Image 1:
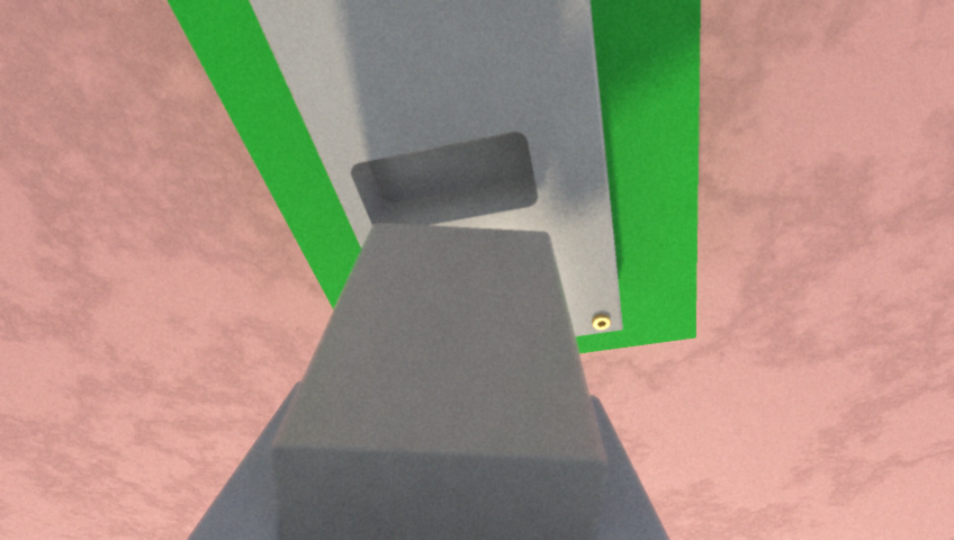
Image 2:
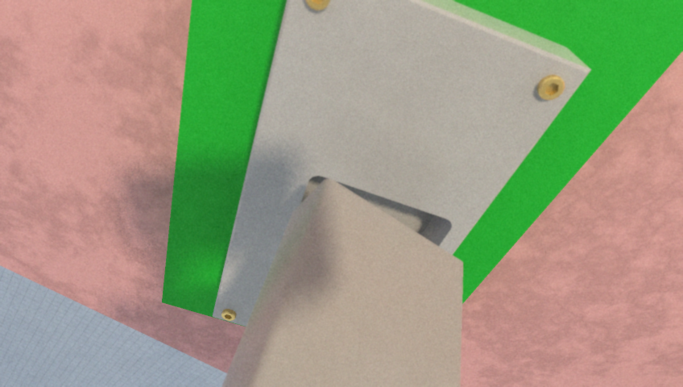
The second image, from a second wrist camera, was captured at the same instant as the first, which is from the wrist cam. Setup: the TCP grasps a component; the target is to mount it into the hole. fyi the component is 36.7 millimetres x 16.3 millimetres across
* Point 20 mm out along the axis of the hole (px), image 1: (438, 239)
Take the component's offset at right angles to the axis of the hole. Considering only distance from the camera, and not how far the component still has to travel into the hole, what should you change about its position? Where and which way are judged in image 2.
Move it farther from the camera
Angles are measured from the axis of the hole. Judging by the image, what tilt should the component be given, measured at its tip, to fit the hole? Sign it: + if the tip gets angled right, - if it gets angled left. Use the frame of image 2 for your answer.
-7°
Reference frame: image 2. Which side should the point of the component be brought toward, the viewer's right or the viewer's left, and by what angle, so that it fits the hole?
The viewer's left, 7°
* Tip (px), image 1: (459, 262)
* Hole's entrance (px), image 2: (371, 223)
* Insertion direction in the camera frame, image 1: [0.03, -0.63, 0.77]
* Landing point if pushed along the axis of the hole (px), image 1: (463, 220)
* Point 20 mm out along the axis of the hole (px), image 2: (367, 281)
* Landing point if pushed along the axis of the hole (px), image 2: (379, 195)
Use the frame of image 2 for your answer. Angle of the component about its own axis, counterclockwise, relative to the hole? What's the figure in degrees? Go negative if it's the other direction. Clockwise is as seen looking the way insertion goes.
-16
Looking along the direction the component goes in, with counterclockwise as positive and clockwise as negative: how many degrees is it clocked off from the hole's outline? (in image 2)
-16°
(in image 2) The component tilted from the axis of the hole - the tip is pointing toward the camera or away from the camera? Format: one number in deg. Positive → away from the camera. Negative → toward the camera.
-10
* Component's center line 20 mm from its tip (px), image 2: (360, 322)
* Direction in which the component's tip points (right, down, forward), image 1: [0.01, -0.46, 0.89]
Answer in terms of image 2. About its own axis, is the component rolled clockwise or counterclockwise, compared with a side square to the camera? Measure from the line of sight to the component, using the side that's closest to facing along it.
Clockwise
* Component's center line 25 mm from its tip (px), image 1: (453, 328)
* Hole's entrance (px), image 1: (445, 185)
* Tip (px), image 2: (377, 238)
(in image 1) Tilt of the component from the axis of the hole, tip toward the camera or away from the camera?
Away
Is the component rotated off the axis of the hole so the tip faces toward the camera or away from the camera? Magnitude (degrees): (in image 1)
12° away
